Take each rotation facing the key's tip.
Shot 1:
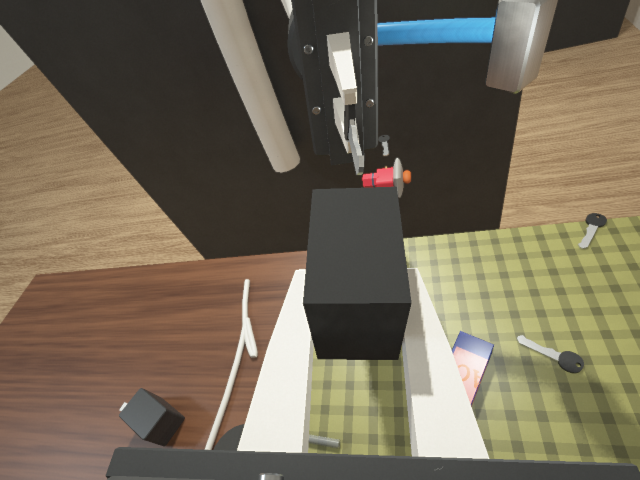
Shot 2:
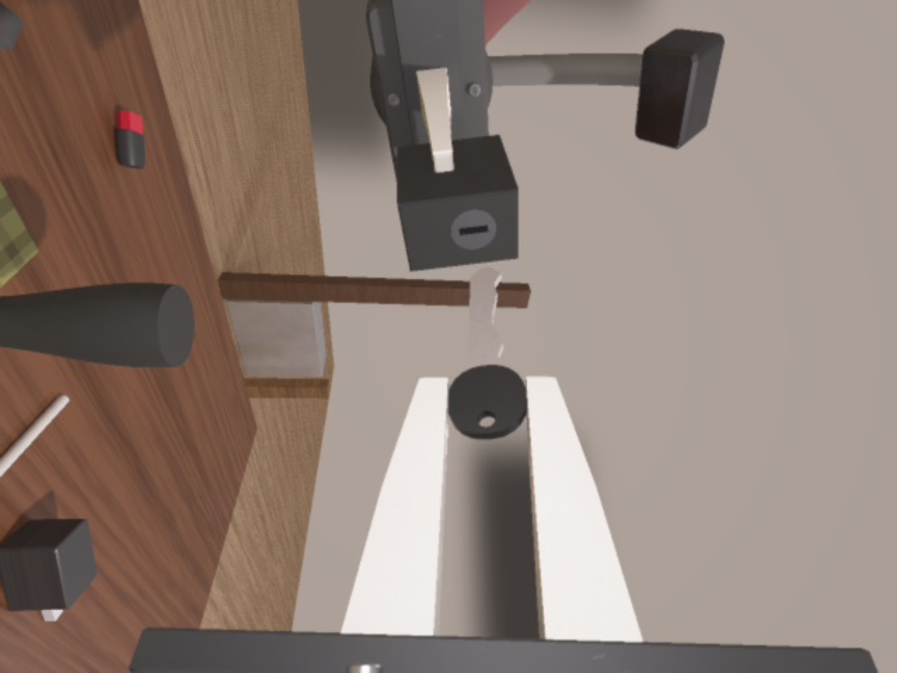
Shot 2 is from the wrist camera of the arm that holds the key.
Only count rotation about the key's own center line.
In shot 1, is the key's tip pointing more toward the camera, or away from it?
Toward
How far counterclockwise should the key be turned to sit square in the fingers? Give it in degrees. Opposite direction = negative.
+8.3
